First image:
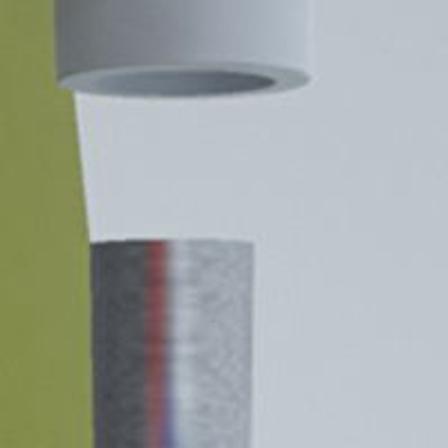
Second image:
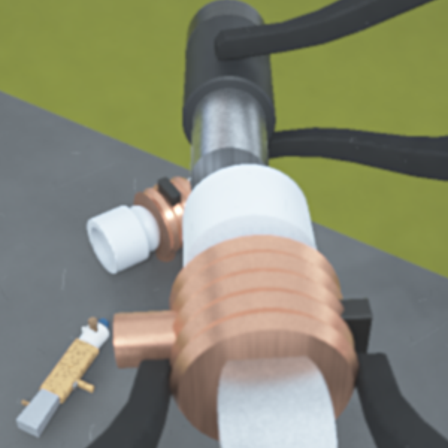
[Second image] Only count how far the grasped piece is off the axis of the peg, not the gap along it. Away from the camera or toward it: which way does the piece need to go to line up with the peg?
away

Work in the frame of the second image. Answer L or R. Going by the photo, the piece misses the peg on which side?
R

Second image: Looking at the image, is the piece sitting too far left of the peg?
No

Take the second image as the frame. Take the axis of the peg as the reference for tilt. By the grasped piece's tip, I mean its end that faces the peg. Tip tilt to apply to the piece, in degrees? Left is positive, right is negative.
-2.8°

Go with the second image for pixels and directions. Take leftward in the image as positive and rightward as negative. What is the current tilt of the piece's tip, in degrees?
2.8°
